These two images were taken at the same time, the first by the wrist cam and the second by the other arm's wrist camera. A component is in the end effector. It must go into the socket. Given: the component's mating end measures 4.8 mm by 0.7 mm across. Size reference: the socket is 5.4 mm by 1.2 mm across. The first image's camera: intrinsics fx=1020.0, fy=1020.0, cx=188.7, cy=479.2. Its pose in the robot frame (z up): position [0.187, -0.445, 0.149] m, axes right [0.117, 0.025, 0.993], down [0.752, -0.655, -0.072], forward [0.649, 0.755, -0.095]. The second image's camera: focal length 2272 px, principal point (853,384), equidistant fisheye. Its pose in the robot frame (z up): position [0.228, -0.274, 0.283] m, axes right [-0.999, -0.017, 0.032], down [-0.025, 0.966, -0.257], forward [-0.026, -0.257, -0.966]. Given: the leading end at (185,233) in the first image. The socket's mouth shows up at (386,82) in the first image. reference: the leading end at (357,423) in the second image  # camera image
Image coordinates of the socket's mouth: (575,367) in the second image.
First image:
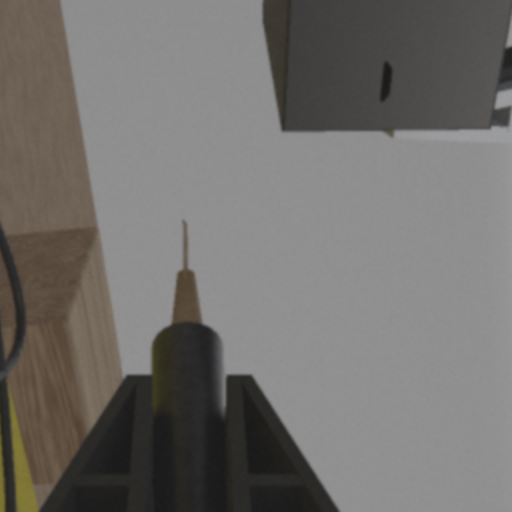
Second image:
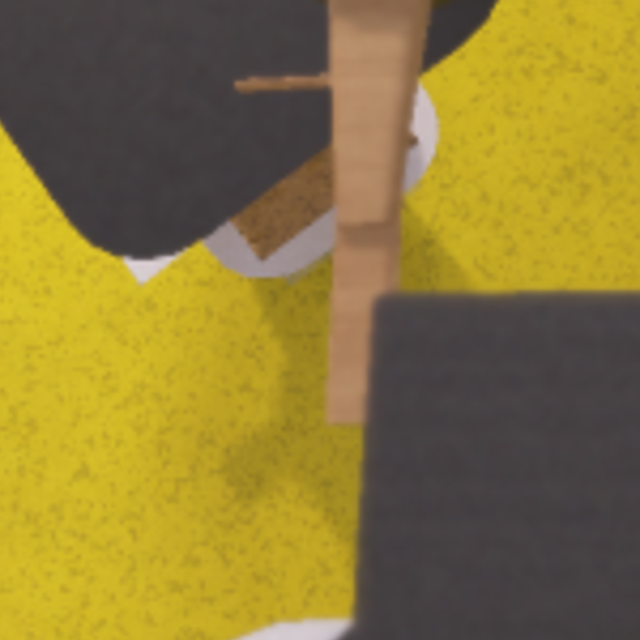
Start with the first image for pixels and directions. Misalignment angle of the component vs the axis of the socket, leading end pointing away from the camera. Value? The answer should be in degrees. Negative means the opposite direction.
-1

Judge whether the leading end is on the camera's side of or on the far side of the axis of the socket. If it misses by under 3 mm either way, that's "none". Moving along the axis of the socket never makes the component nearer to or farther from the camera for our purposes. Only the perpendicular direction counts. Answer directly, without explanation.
Far side

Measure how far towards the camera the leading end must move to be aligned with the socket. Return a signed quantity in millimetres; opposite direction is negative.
14.5

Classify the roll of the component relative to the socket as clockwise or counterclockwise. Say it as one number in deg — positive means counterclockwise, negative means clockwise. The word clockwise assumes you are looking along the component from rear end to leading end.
-1
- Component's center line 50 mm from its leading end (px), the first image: (189,458)
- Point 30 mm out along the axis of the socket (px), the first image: (425,177)
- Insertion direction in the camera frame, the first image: [0.00, -0.65, 0.76]
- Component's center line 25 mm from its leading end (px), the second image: (375,71)
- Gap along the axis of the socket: 3.0 mm
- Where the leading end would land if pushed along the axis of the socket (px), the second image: (354,467)
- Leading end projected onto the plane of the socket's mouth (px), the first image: (185,223)
